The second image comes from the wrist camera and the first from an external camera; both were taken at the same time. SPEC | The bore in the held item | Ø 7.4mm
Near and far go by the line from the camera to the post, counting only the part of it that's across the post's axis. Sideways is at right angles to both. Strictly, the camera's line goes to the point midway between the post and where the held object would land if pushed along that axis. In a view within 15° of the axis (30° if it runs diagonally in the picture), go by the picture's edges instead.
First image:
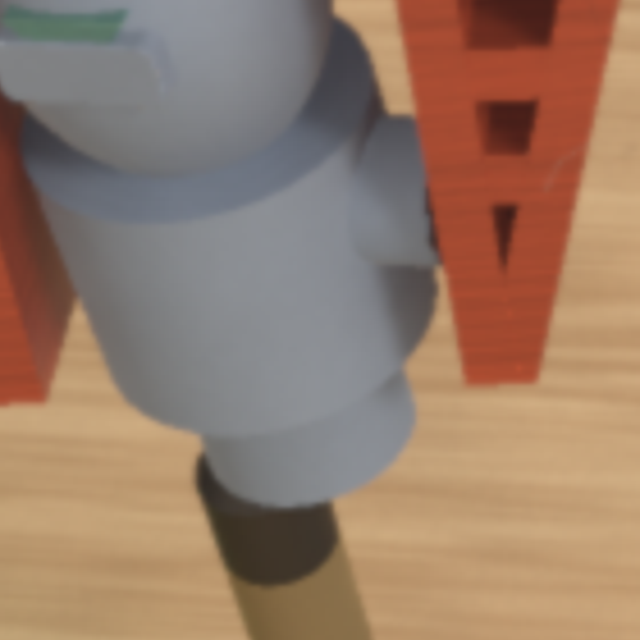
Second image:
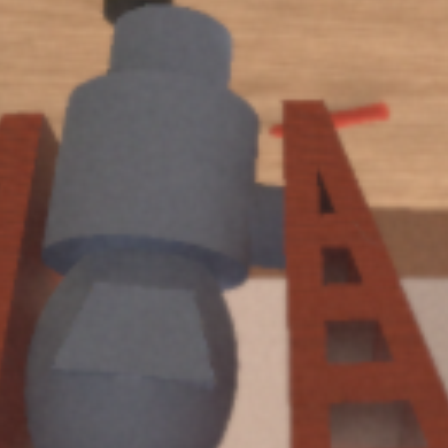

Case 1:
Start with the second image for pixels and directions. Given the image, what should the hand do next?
Swing the held item's tail end 5° right and 5° farther from the camera, pivoting on its leading end. Shift the held item 4 mm left and 1 mm farther from the camera. Then push it straight on.
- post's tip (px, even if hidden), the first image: (249, 448)
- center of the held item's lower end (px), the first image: (313, 433)
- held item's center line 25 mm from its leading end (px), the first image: (191, 87)
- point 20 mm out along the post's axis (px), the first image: (169, 203)
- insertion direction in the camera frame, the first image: [0.04, 0.63, 0.78]
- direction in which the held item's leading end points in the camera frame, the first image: [0.11, 0.70, 0.71]
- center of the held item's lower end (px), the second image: (174, 36)
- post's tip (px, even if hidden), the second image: (137, 30)
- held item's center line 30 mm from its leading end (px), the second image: (137, 338)
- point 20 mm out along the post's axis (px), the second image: (130, 226)
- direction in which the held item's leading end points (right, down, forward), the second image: [0.06, -0.92, 0.39]
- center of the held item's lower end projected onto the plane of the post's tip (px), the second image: (174, 28)
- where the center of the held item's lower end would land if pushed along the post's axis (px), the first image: (315, 442)
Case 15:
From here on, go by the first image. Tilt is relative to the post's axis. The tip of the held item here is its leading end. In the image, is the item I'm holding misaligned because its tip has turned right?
Yes
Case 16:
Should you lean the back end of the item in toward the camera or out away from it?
toward
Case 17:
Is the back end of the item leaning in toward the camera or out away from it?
away
